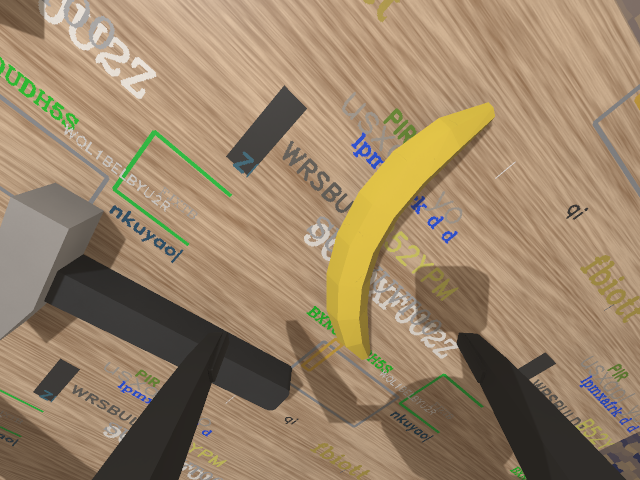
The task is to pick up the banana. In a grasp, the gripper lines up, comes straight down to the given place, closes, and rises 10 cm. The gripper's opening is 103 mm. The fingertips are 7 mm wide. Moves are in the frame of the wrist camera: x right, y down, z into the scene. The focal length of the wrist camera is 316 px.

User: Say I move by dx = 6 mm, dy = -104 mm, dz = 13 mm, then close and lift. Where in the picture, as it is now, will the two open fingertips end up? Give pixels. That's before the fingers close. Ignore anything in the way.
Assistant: (249, 118) and (458, 119)

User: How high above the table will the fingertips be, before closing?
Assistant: 11 mm

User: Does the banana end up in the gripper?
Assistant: No
